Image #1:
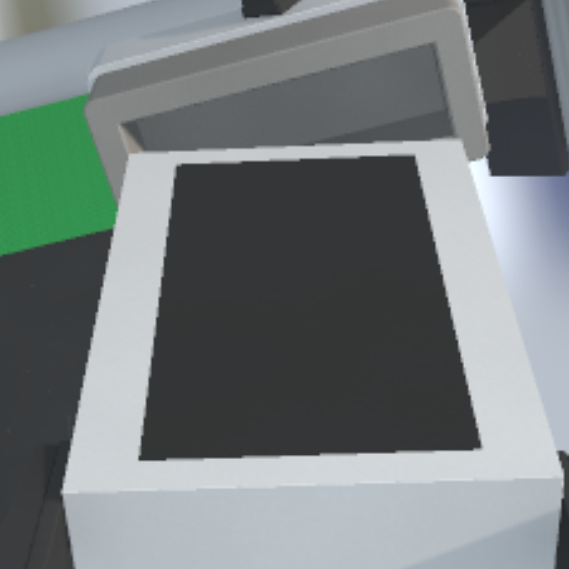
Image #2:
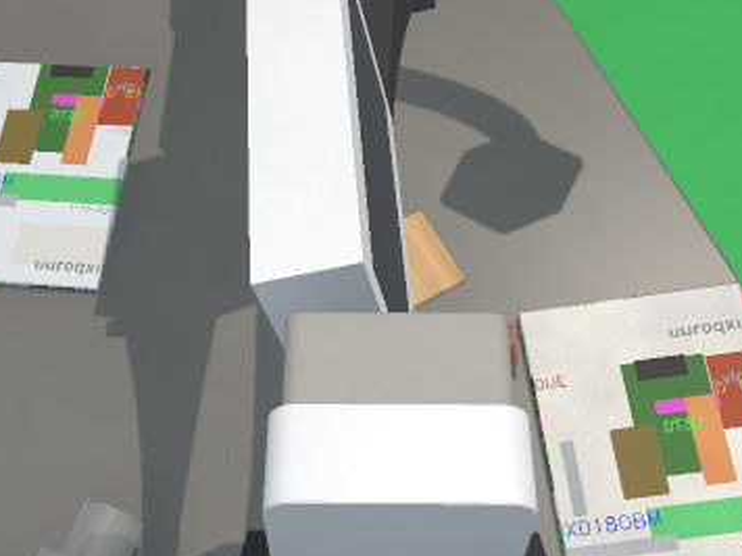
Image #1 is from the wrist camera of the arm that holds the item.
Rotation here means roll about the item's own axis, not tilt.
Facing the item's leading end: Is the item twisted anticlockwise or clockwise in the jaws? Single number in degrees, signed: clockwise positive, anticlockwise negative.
3
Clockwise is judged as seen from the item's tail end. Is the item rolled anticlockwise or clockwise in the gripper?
anticlockwise
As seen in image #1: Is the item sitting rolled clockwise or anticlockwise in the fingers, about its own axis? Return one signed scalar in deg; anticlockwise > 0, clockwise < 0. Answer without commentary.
3
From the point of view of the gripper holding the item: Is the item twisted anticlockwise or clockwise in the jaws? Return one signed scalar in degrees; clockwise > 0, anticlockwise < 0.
-3
